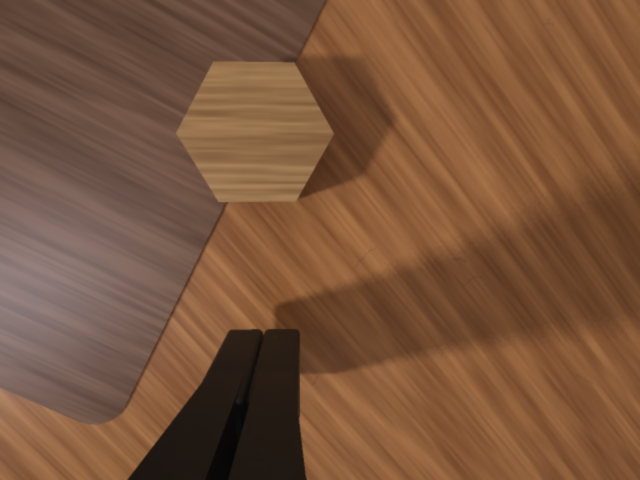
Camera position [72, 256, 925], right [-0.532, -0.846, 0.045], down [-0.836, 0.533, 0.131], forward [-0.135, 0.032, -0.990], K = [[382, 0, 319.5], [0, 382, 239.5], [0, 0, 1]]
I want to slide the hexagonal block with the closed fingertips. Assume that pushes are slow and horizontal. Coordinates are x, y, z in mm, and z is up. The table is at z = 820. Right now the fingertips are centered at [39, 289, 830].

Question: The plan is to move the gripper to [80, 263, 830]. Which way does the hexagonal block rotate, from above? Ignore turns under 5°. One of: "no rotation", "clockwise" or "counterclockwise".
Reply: no rotation
